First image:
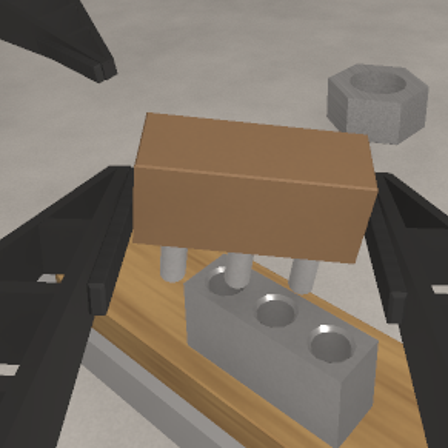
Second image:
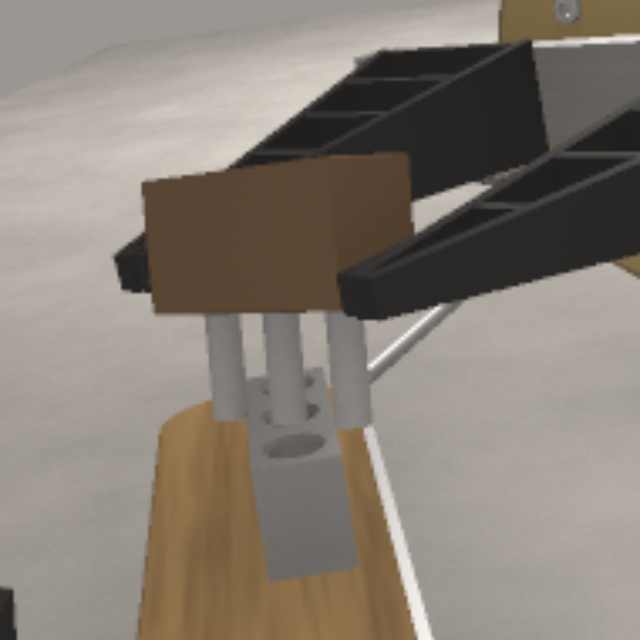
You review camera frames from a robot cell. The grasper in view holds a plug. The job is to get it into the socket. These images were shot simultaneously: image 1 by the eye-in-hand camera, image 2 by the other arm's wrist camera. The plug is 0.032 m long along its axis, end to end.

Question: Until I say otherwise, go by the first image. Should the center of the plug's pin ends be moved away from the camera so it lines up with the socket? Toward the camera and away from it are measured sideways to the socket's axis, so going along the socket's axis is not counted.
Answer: No

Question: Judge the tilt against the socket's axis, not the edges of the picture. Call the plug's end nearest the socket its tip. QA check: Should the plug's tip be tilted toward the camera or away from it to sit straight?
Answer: The tip should be tilted 12° toward the camera.

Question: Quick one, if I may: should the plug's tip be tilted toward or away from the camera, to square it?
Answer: Toward

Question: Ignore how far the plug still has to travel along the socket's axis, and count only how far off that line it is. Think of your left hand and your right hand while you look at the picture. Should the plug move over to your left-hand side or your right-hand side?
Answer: It should move over to the right-hand side.

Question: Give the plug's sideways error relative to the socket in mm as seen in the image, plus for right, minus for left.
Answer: -7.0 mm

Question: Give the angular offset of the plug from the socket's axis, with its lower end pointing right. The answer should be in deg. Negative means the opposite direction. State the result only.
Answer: -7

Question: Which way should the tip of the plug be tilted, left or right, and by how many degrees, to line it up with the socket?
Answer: Right, 7 degrees

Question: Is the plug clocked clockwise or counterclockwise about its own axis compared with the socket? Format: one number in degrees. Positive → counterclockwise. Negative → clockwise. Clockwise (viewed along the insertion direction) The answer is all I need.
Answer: 40

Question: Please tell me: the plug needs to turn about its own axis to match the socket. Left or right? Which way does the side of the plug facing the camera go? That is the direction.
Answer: Left
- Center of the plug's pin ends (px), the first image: (236,277)
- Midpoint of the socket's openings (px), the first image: (275,310)
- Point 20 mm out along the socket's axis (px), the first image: (276,218)
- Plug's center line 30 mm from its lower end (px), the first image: (255,160)
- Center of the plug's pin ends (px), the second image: (289,422)
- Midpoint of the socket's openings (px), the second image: (289,413)
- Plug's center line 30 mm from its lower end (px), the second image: (269,187)
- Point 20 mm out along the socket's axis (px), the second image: (265,271)
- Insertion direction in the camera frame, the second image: [0.14, 0.93, 0.33]
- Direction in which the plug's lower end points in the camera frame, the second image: [0.08, 0.99, 0.11]
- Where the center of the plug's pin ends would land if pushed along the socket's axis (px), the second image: (292,438)
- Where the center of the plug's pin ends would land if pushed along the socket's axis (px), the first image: (237,287)
